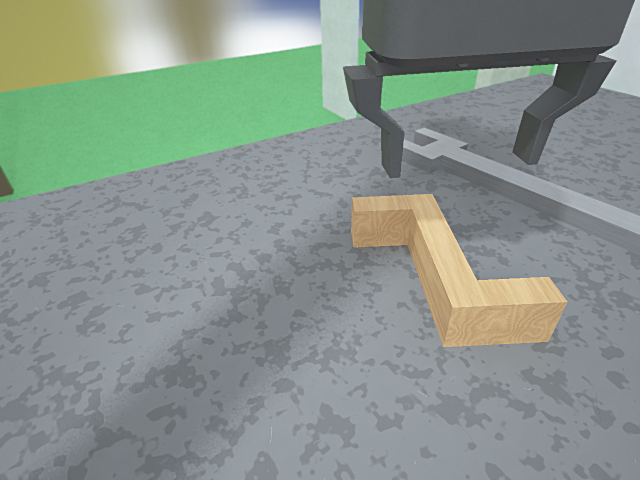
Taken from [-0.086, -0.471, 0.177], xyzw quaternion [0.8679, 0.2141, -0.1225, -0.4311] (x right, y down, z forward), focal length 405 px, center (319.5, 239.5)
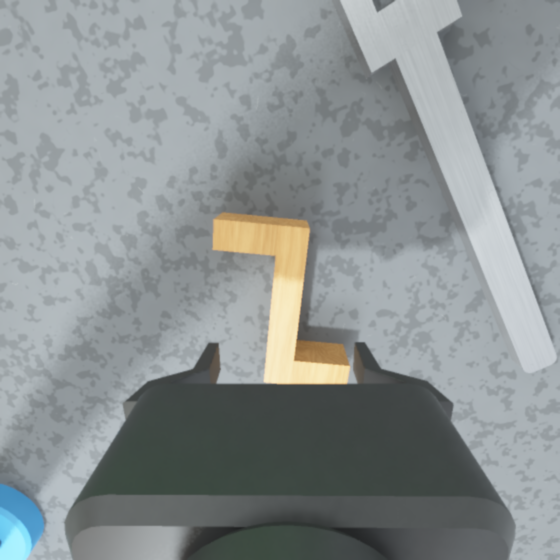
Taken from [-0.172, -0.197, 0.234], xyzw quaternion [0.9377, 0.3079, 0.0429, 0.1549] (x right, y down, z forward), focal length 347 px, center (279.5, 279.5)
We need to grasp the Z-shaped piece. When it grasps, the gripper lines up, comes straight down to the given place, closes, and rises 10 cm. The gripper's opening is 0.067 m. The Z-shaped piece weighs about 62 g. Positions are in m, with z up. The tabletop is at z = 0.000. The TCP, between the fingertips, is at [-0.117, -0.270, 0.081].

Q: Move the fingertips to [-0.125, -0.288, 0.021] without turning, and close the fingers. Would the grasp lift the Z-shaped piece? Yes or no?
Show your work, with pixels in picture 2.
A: Open fingertips: [211, 321] and [310, 321]
Their height above the table: 0.021 m
Way in: clear.
The fingers overlap it by 0.009 m from their tips.
Width at the pads: 0.020 m
Once gripped, the pads press on it head-on.
Weight: about 62 g
Center of mass: [285, 302], 0.012 m horizontally from the middle of where it's gripped
The pads can hold that.
Answer: Yes

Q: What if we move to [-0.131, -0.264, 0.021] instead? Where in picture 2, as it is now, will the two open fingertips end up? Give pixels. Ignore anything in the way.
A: [223, 289] and [325, 289]

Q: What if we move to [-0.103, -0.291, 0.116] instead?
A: [206, 448] and [362, 449]

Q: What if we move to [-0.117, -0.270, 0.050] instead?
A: [229, 329] and [343, 328]

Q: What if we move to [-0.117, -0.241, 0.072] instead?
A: [255, 305] and [389, 305]
